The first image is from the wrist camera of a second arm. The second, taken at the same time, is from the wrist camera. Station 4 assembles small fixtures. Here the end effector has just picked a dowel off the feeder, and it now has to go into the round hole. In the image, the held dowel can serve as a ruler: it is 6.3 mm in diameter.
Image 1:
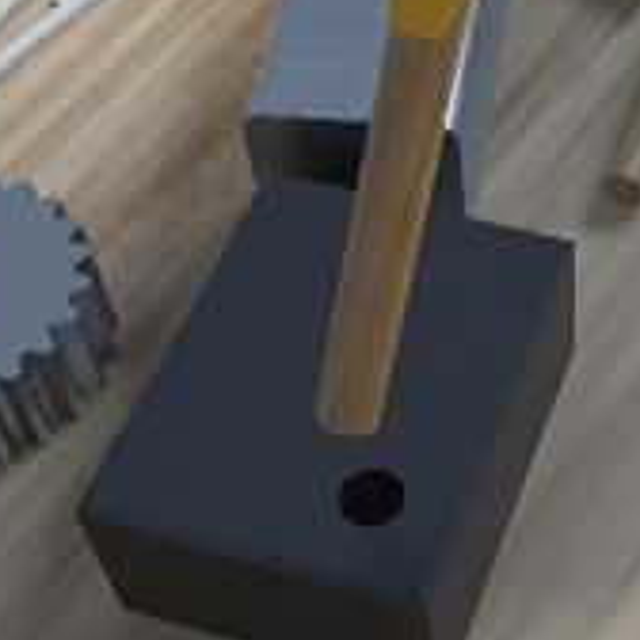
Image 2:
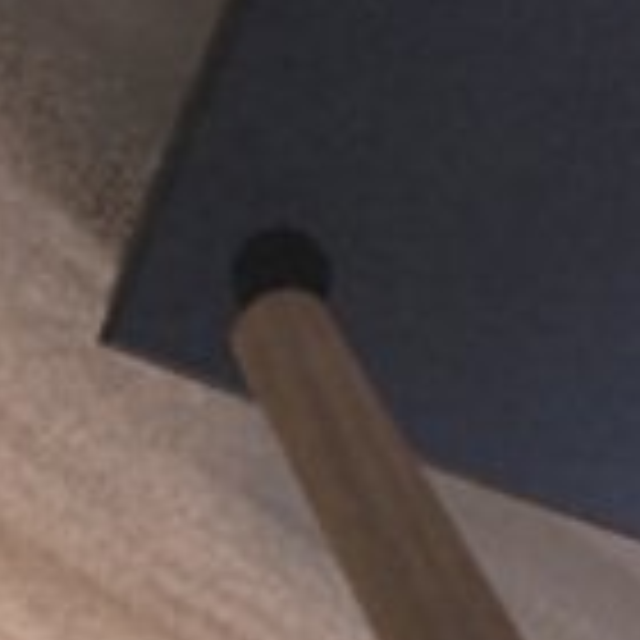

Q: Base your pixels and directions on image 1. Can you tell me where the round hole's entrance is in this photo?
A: [371, 497]
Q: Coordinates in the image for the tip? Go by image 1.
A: [347, 415]
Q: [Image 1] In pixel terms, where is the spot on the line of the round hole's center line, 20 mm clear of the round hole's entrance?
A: [349, 388]
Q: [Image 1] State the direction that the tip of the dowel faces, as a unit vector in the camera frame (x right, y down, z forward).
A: [-0.22, 0.76, 0.61]
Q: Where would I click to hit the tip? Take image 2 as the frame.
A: [281, 333]
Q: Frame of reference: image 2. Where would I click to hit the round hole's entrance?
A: [281, 276]
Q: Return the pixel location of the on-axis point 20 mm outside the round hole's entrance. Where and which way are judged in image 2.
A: [292, 362]
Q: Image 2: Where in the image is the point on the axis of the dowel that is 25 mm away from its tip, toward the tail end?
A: [424, 596]
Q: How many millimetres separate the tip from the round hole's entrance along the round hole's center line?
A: 16 mm
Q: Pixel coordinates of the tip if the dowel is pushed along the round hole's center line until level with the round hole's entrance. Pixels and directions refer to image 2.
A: [273, 267]
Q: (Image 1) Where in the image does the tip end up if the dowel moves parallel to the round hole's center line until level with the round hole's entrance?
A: [365, 502]
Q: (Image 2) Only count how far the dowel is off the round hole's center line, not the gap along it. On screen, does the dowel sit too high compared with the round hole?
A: Yes
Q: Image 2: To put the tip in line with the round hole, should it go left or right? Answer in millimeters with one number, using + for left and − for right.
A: -1
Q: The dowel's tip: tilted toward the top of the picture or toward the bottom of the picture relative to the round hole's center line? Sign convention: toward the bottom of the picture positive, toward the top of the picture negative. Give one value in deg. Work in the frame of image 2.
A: -16
